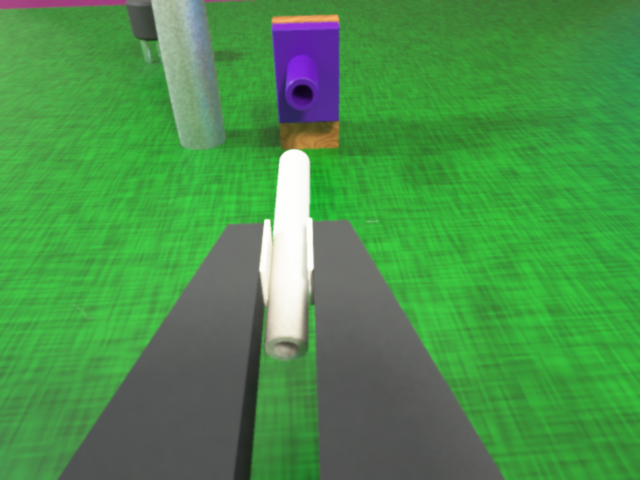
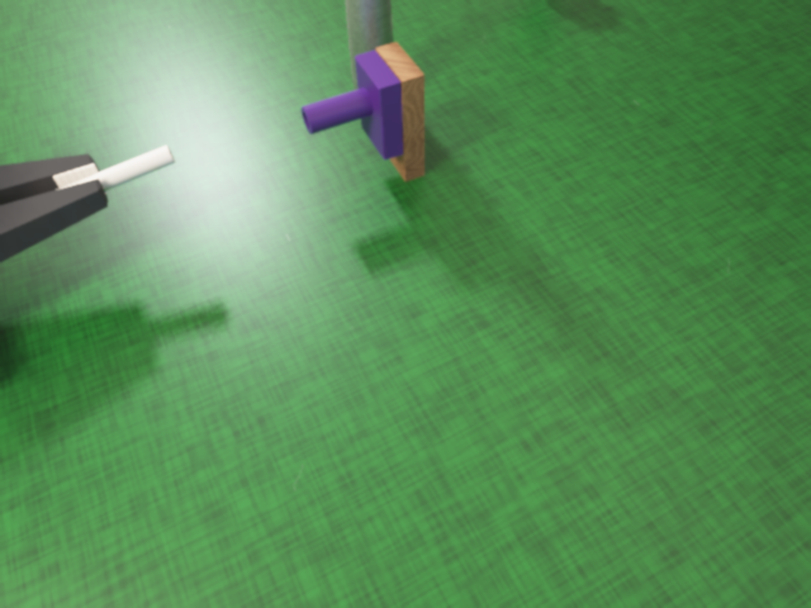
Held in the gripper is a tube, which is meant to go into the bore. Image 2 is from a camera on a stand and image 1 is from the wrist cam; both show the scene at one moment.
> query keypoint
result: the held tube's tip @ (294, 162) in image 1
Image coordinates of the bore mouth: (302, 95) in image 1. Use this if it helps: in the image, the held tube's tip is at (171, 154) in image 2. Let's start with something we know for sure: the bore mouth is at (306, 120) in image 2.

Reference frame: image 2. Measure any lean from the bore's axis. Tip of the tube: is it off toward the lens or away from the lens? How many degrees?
Toward the lens, 5°
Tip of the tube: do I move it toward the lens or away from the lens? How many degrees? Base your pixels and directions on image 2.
Away from the lens, 5°
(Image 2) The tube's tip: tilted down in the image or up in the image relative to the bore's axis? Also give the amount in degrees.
5° up
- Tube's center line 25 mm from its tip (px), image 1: (291, 225)
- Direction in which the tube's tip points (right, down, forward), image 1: [-0.01, -0.68, 0.73]
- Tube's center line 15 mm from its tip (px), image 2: (137, 167)
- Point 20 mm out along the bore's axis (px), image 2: (263, 134)
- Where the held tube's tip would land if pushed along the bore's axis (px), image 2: (303, 113)
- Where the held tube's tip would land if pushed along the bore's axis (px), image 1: (296, 87)
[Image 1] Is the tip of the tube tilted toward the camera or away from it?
toward
